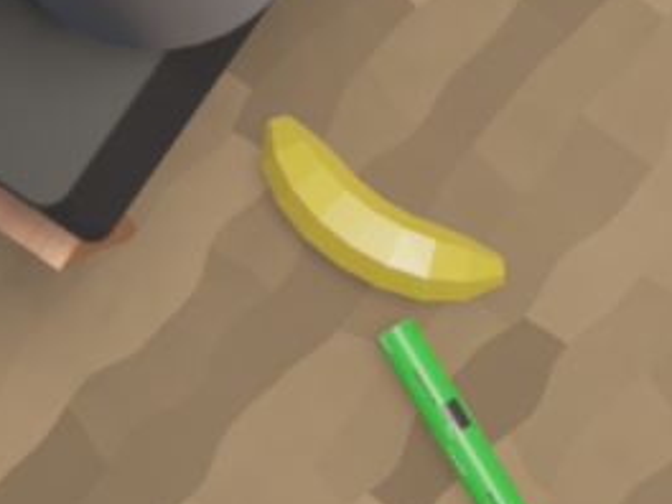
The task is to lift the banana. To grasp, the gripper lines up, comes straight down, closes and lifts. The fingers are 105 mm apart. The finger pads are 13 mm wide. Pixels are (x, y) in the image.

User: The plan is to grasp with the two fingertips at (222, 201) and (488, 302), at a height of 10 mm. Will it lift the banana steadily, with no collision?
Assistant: No.
